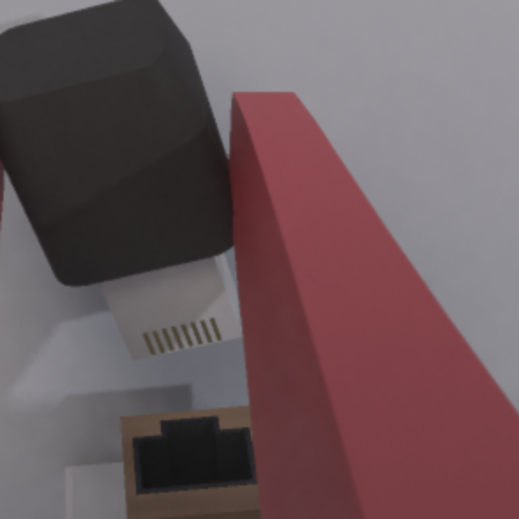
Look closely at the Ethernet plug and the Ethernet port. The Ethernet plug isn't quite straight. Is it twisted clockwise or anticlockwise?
clockwise
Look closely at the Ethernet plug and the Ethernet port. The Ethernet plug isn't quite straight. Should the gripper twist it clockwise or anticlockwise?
anticlockwise
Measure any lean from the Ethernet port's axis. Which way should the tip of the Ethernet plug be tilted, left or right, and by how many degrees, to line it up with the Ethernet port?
Left, 12 degrees
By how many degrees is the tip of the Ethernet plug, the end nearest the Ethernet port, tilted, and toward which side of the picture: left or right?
12° to the right
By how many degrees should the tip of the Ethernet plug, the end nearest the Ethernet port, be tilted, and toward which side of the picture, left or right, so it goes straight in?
12° to the left
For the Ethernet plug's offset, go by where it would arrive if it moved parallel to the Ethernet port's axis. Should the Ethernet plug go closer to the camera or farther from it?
Closer
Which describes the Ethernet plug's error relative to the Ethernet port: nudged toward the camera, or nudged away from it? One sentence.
It's nudged away from the camera.
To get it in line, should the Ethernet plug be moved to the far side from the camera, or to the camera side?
To the camera side, 0.8 mm.
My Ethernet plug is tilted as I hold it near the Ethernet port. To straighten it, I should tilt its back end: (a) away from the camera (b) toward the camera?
a
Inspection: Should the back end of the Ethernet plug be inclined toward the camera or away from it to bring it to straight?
The back end should be inclined 9° away from the camera.
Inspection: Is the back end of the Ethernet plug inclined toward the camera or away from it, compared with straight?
The back end is inclined 9° toward the camera.
